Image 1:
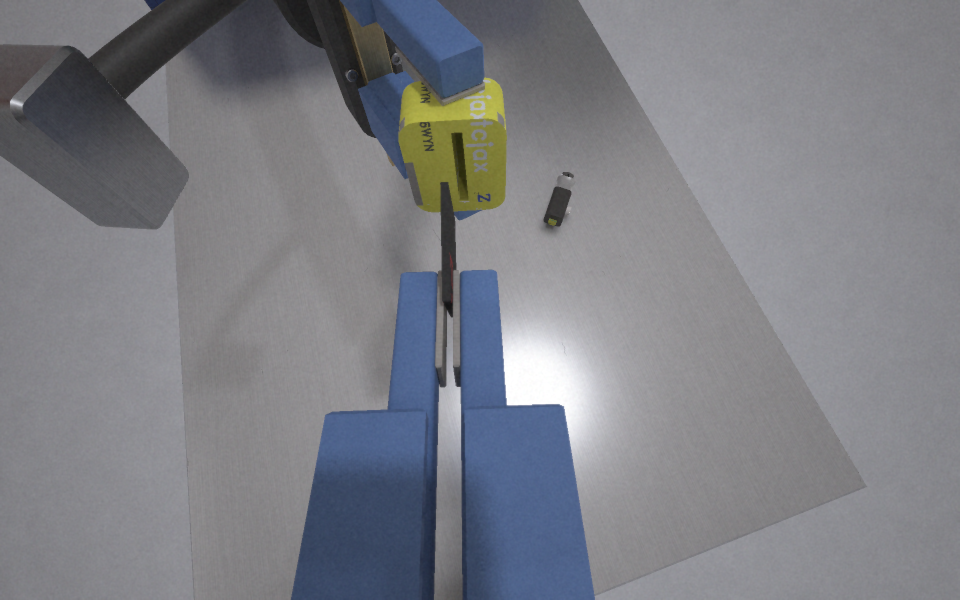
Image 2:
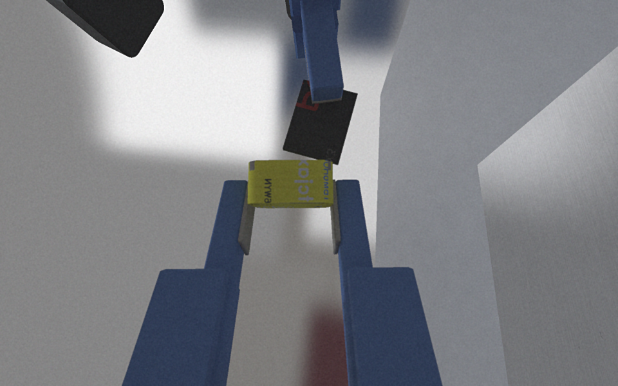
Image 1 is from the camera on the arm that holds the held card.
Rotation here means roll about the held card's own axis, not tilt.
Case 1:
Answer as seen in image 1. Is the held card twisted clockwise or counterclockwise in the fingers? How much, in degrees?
1° counterclockwise
